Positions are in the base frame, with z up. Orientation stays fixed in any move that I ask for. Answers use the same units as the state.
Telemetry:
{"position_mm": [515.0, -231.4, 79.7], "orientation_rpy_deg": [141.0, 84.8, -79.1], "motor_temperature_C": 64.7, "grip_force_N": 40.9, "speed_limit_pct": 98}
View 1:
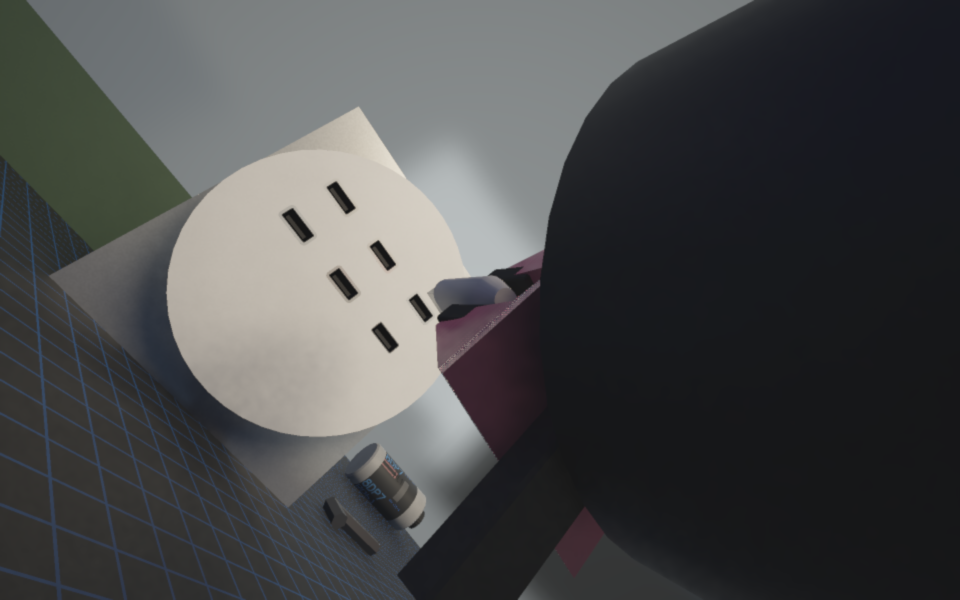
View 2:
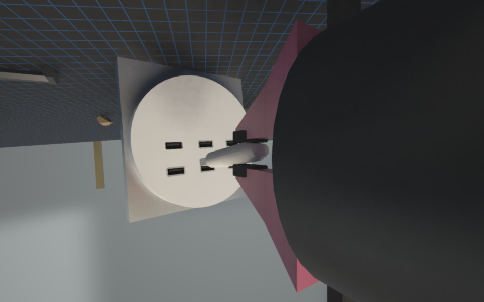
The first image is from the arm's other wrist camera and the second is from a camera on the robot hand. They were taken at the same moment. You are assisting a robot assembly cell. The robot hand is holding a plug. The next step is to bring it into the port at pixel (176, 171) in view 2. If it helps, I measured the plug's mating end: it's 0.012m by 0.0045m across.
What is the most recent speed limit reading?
98%

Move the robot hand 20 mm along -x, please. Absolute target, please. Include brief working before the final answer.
Now at [515.0, -231.4, 79.7]
Move by [-20.0, 0.0, 0.0]
x: 515.0 - 20.0 = 495.0
y: -231.4 + 0.0 = -231.4
z: 79.7 + 0.0 = 79.7
Answer: [495.0, -231.4, 79.7]
